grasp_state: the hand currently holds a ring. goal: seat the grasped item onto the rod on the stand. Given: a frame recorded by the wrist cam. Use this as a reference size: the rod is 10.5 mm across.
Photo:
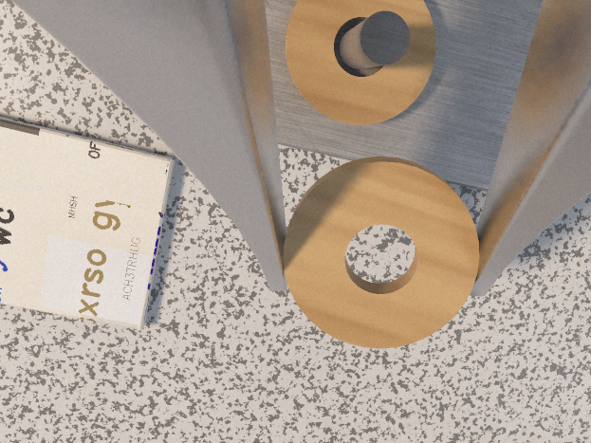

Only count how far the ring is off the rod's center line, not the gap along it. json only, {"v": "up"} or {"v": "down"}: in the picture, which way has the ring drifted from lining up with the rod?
{"v": "down"}

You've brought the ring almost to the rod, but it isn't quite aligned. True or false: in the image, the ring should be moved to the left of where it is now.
False

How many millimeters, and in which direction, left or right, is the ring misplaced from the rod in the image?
2.3 mm, left

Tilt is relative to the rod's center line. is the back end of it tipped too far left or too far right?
left

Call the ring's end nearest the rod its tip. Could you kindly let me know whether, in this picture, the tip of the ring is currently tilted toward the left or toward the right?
The tip is tilted toward the right.

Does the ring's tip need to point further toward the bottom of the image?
Yes

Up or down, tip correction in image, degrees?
Down 3°

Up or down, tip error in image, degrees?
Up 3°
